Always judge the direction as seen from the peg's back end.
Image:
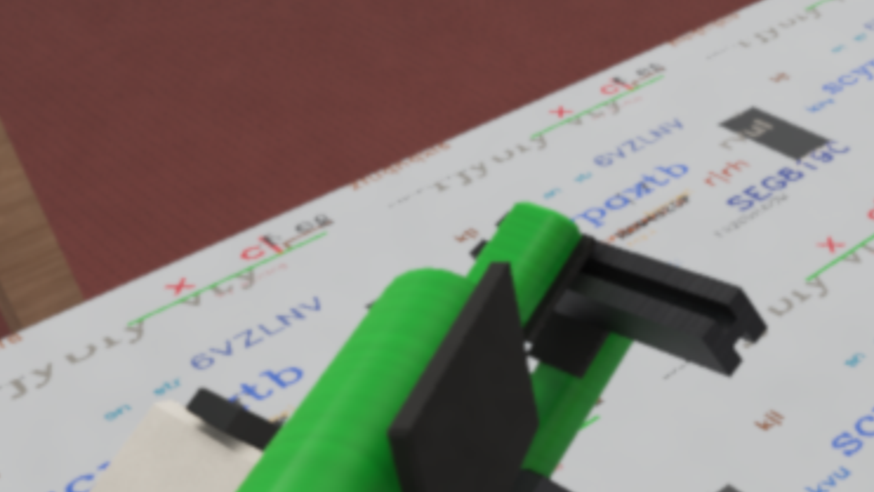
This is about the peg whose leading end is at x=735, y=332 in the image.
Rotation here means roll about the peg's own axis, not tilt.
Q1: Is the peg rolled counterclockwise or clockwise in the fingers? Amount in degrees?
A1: counterclockwise, 10°
